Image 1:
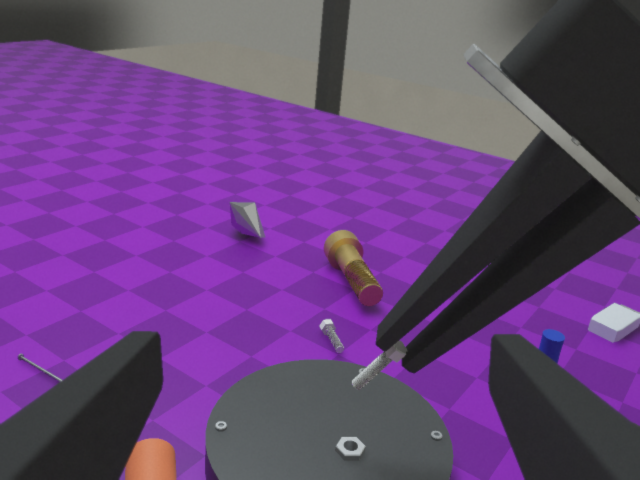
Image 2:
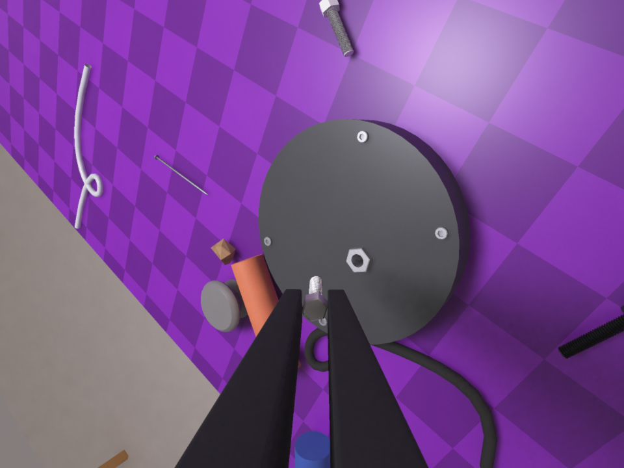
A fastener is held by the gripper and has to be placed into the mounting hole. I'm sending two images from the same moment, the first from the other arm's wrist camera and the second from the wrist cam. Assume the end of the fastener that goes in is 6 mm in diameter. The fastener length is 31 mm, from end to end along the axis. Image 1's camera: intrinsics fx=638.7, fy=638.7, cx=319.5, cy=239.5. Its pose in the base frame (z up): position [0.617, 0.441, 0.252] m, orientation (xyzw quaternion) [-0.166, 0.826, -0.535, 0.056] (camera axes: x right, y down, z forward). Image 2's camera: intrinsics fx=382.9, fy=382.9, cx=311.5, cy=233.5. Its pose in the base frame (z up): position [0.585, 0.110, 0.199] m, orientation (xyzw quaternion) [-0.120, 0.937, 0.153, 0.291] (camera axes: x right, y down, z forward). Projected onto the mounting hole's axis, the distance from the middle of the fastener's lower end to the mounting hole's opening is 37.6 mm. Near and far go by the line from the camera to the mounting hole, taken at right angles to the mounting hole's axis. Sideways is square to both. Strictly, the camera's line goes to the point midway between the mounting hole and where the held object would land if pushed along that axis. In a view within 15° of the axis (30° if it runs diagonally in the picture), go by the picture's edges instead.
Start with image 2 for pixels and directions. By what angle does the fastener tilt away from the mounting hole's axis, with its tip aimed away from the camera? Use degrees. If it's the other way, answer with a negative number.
+30

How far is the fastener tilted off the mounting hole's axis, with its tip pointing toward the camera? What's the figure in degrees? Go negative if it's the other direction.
-30

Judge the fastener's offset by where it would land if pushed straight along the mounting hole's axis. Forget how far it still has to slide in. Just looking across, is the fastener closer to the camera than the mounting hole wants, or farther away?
farther away

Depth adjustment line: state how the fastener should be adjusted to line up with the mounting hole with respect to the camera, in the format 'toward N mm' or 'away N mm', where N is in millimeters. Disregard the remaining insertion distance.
toward 1.1 mm
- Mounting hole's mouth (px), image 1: [350, 445]
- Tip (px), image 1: [356, 385]
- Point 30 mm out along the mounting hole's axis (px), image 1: [357, 398]
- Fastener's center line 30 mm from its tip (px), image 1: [398, 346]
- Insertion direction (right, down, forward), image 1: [-0.08, 0.90, 0.42]
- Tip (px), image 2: [316, 281]
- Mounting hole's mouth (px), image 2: [357, 260]
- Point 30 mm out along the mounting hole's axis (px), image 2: [327, 277]
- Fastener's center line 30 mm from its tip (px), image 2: [314, 308]
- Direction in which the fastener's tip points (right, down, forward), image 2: [0.03, -0.24, 0.97]
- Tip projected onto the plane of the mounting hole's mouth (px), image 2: [355, 260]
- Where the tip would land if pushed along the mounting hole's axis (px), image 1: [348, 445]

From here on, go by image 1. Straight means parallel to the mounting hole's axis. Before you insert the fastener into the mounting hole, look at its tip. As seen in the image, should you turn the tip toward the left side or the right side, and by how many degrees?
The right side, 34 degrees
